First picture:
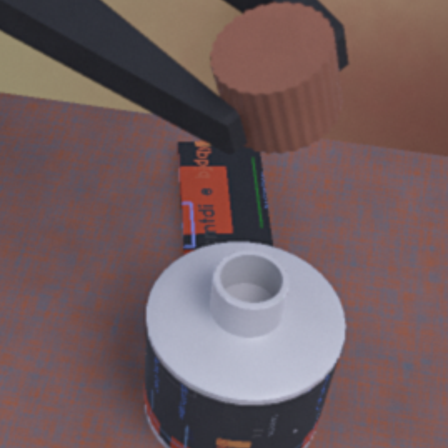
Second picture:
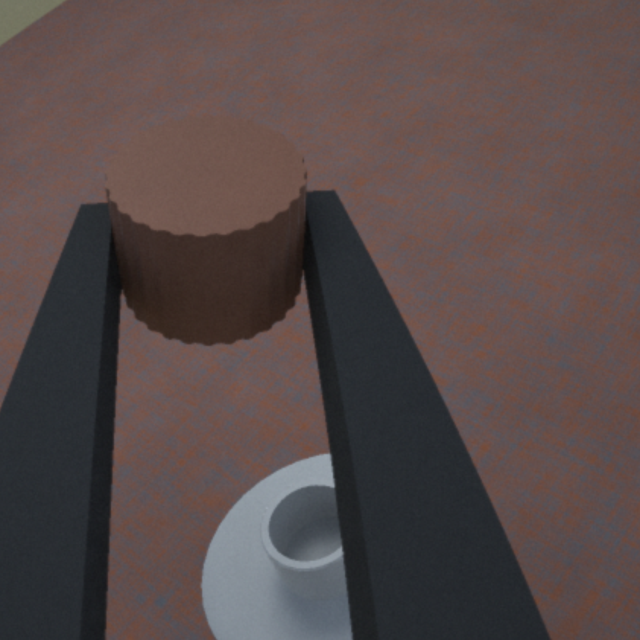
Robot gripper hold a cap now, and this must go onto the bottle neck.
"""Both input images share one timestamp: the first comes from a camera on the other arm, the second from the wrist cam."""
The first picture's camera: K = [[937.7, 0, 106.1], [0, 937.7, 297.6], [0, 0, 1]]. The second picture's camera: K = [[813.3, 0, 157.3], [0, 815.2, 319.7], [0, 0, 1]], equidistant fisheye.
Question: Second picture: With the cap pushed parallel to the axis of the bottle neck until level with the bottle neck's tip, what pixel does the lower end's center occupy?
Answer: [316, 510]
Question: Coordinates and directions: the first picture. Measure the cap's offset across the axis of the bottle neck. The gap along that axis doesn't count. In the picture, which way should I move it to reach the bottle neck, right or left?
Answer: left
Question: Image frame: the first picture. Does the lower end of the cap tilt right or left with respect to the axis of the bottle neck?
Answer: Right
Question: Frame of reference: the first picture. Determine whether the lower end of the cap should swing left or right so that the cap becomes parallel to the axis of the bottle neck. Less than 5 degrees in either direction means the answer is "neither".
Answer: Left
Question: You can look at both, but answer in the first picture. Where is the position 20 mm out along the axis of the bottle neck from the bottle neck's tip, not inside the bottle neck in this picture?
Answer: [257, 240]
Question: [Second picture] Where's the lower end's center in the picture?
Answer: [211, 277]
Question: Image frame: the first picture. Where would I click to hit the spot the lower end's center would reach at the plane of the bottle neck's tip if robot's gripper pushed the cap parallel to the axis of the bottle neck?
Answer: [253, 286]
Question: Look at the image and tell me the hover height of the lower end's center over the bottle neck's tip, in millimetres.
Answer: 80.7 mm
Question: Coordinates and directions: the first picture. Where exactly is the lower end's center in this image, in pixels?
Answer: [283, 108]
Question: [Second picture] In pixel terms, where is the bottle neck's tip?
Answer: [311, 522]
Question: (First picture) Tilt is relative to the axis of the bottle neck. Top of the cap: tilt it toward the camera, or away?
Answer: Away
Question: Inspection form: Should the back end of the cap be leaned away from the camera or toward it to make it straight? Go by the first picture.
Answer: The back end should be leaned 9.8° away from the camera.
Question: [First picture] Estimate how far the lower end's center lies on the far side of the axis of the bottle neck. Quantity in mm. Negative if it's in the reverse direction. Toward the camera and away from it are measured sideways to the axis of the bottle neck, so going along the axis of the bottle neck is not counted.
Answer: -3.5
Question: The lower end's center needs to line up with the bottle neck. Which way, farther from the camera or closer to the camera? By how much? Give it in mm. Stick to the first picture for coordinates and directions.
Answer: Farther, 3.5 mm
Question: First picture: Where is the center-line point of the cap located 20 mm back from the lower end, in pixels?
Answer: [273, 58]
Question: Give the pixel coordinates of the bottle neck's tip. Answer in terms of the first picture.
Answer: [251, 278]
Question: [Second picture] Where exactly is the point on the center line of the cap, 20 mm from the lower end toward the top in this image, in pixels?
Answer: [206, 190]
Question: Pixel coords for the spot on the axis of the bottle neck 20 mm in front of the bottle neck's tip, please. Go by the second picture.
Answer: [291, 479]
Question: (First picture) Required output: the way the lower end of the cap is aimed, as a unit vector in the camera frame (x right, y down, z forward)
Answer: [0.29, 0.50, 0.81]
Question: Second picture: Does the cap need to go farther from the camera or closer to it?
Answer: Closer to the camera, by 2.6 mm.
